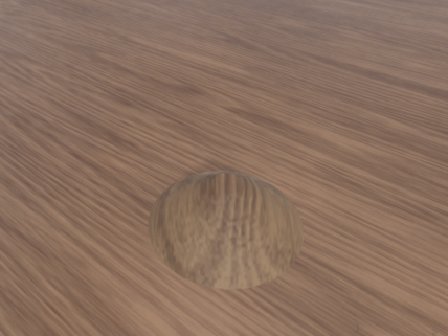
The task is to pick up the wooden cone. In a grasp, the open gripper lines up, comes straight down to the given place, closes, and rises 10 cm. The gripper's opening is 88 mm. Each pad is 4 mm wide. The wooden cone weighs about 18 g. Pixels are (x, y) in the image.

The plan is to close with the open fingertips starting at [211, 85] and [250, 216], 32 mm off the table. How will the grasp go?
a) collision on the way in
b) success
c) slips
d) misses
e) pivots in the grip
d
